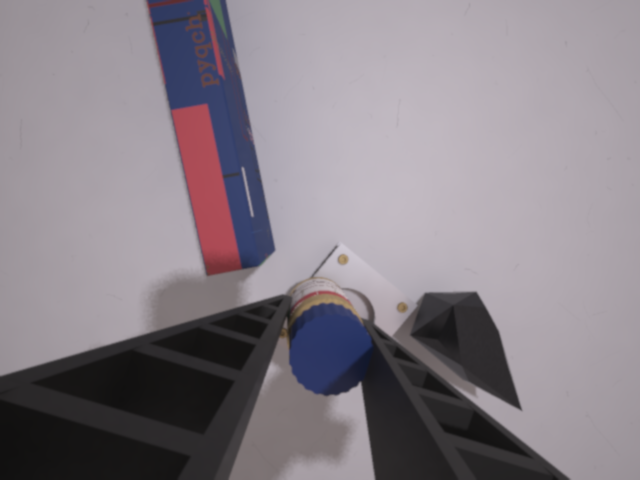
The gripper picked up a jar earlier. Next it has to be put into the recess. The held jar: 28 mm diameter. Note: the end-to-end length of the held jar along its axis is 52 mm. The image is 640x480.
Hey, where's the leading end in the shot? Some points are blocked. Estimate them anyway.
(316, 304)

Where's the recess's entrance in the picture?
(344, 318)

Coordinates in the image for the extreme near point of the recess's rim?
(337, 288)

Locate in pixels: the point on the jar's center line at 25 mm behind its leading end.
(322, 323)

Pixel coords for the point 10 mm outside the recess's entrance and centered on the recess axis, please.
(346, 326)

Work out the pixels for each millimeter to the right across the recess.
2.1

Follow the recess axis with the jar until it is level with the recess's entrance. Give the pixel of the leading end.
(316, 304)

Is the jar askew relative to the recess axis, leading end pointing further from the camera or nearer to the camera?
Nearer

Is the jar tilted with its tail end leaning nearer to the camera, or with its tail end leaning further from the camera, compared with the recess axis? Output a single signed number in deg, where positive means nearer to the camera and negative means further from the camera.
-1.8

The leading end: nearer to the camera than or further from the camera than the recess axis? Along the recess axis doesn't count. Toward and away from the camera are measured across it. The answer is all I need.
Nearer

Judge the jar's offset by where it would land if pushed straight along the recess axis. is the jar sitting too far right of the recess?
no

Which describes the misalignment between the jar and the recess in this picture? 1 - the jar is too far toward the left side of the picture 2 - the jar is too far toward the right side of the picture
1

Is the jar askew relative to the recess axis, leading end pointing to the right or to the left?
Left

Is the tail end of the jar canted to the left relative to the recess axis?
No
